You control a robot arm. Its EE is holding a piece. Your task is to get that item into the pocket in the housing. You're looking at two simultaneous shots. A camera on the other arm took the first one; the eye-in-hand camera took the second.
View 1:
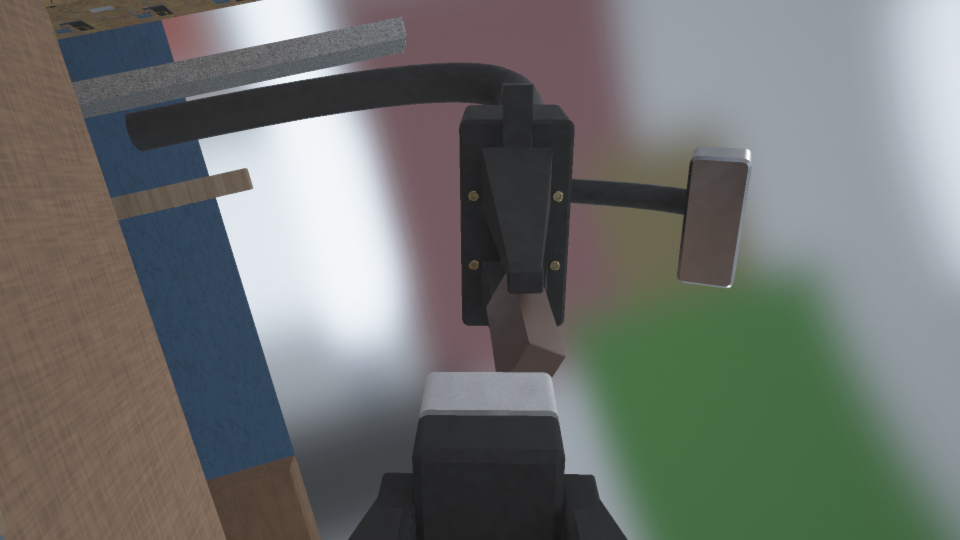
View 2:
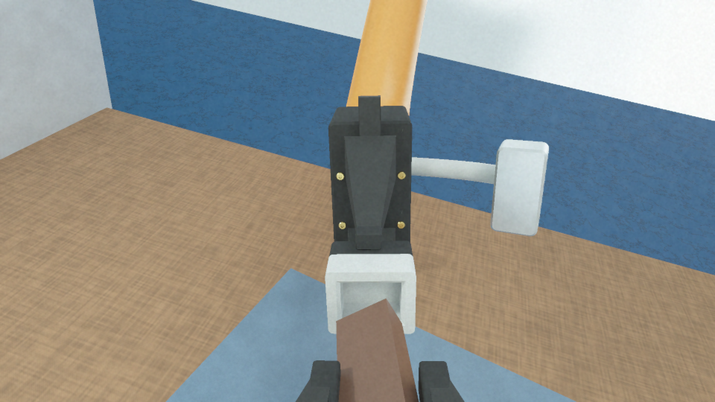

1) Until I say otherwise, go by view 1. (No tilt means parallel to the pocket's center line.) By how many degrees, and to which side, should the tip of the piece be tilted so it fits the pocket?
4° to the left
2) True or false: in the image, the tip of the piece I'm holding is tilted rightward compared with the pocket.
True
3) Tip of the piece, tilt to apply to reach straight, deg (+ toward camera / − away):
6°
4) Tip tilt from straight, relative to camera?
6° away from the camera.
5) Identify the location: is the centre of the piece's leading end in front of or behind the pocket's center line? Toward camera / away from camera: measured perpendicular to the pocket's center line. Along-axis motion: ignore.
Behind
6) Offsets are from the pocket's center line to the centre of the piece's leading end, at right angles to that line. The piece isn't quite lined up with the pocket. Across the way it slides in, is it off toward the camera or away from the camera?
away
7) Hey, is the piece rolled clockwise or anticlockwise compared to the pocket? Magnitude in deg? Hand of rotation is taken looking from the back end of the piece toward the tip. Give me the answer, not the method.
Anticlockwise, 26 deg
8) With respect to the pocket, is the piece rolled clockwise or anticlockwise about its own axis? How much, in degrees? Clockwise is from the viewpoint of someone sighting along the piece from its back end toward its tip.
Anticlockwise, 26 deg
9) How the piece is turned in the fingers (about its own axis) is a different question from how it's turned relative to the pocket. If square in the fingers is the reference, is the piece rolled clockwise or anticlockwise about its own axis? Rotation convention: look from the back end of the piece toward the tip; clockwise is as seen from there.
Anticlockwise
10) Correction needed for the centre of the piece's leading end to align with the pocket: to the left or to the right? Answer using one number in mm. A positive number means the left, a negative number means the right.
12.4
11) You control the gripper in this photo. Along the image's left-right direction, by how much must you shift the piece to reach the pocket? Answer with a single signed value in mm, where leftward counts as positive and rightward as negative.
+12.4 mm
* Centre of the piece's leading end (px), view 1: (532, 374)
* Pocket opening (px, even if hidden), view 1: (488, 436)
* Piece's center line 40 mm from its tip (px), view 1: (515, 303)
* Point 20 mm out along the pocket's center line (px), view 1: (488, 390)
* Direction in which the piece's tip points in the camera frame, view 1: [0.06, 0.46, -0.89]
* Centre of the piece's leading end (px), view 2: (369, 321)
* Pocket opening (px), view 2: (370, 303)
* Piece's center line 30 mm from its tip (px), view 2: (378, 394)
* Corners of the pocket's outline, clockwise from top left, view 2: (339, 284), (401, 284), (401, 322), (341, 322)
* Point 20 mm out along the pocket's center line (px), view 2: (370, 335)
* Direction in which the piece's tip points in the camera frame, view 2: [-0.06, -0.44, 0.90]
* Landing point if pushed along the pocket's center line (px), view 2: (370, 277)
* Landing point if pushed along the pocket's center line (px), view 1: (539, 436)
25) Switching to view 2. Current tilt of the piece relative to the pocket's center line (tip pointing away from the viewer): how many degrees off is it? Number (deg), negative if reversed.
-4
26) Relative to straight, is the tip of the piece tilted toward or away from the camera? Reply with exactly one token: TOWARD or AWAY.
TOWARD
